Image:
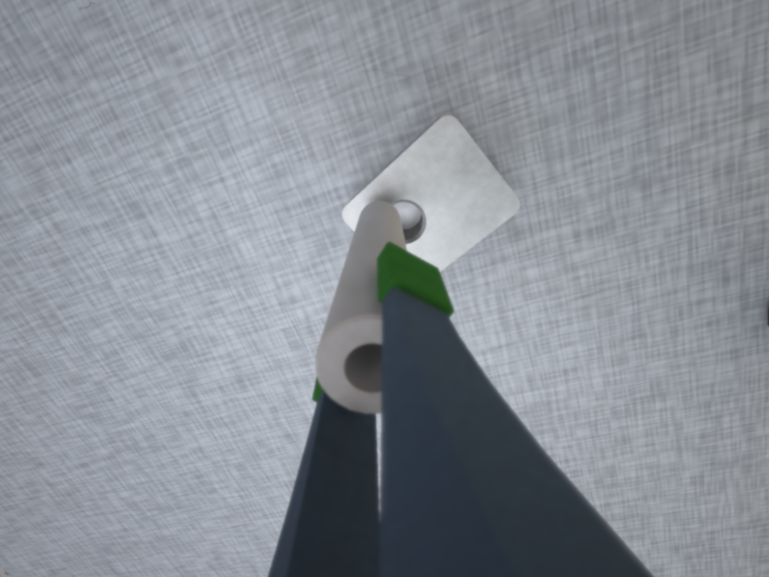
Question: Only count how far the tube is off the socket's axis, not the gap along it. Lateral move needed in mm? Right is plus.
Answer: 12.7 mm
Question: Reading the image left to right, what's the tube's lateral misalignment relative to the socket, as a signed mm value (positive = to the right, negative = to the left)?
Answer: -12.7 mm
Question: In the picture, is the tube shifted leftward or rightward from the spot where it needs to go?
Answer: It's shifted leftward.
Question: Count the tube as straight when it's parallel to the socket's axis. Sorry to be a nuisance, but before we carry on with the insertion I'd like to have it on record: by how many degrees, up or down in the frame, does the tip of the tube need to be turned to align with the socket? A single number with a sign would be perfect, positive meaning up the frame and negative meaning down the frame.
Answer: +3°
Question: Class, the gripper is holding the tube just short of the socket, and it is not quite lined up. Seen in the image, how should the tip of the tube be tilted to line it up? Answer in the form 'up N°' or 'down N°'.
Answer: up 3°
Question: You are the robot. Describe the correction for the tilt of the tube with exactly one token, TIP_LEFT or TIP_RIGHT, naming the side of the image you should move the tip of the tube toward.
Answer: TIP_RIGHT
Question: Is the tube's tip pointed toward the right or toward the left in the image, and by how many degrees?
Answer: Toward the left, 4°
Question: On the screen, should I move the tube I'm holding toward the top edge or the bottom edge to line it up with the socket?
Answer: bottom
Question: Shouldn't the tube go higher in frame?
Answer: No
